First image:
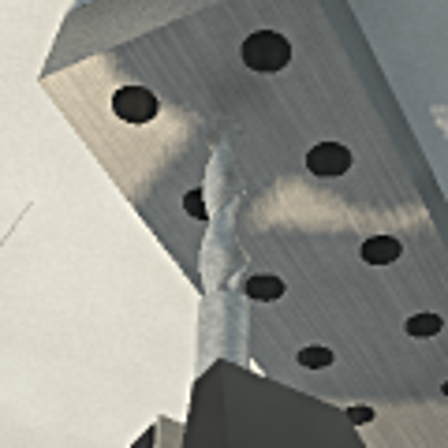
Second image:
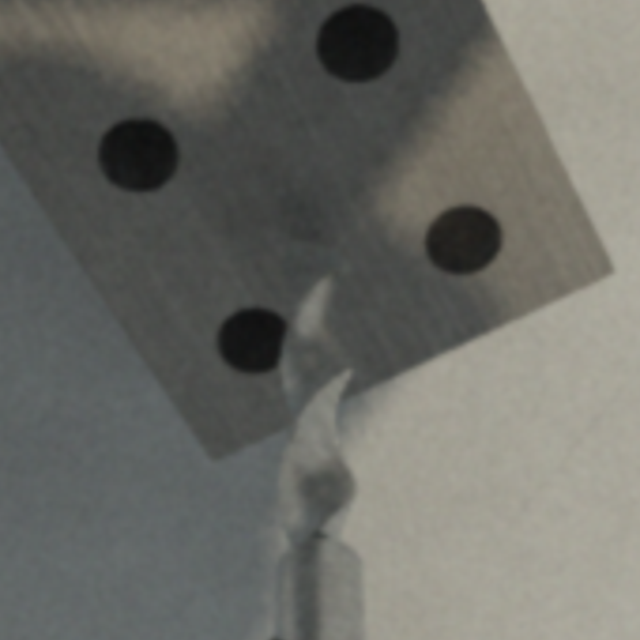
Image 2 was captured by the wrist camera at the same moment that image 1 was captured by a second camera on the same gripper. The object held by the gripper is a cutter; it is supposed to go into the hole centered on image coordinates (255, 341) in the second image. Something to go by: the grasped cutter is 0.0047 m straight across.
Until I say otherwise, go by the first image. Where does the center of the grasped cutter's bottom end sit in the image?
x=226, y=122
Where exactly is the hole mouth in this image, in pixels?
x=266, y=52
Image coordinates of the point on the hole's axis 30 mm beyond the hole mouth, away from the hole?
x=255, y=234
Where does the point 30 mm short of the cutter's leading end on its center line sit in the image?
x=223, y=297
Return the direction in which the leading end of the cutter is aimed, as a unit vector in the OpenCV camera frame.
[0.00, -0.48, 0.88]
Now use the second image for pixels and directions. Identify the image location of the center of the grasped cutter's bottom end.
x=315, y=255
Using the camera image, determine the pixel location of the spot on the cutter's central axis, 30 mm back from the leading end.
x=320, y=551
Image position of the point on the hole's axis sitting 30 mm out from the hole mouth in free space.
x=270, y=609
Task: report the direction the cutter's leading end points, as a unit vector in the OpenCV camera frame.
[0.00, -0.48, 0.88]
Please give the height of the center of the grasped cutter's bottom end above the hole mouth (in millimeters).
2.4 mm
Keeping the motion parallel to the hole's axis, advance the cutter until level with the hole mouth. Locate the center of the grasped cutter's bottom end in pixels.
x=313, y=240
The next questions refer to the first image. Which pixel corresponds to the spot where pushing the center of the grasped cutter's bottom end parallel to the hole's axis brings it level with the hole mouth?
x=227, y=110
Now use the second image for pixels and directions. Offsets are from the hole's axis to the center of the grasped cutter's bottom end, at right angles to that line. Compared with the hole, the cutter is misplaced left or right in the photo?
Right
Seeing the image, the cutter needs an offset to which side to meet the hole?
The left
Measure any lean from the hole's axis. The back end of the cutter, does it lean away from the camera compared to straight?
Yes
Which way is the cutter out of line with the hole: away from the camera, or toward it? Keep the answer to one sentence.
It is out of line toward the camera.
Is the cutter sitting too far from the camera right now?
No
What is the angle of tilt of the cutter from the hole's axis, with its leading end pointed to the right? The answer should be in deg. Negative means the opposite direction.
4
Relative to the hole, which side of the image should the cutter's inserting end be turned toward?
Left
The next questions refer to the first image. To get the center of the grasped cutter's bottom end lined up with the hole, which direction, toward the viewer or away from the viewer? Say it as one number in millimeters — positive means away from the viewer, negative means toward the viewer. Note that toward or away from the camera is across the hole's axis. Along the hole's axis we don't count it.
-8.8
